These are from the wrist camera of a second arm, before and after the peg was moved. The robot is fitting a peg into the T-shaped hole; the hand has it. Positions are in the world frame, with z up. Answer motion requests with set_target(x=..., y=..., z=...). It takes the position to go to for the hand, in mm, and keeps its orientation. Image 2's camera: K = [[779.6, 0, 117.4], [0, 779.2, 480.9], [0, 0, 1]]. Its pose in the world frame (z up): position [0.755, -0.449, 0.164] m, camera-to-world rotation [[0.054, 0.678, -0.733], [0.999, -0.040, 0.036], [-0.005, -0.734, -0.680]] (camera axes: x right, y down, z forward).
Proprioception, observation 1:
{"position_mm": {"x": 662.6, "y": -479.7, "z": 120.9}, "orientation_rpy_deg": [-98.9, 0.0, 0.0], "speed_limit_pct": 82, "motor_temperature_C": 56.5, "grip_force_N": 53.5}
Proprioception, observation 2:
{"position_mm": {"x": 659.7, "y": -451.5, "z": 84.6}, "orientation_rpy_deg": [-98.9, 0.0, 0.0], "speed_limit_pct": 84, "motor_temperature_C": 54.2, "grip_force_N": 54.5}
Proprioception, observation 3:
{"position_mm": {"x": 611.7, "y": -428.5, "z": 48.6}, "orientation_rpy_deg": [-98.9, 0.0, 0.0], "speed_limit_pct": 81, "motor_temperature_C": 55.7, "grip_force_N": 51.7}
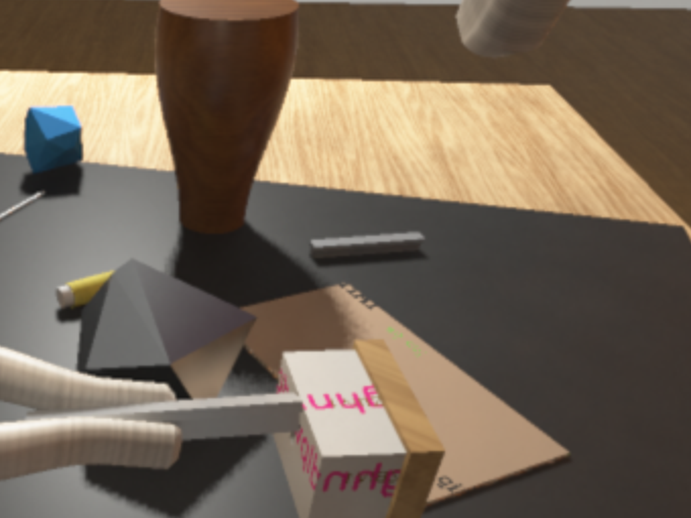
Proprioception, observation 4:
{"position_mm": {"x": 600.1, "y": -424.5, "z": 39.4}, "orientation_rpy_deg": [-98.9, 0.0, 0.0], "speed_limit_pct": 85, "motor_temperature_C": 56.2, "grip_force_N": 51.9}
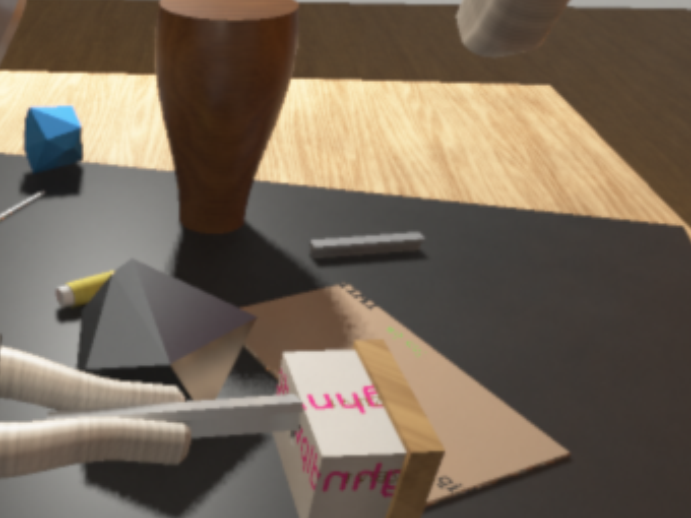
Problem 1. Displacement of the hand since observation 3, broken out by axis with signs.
{"x": -11.6, "y": 4.0, "z": -9.2}
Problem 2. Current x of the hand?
600.1
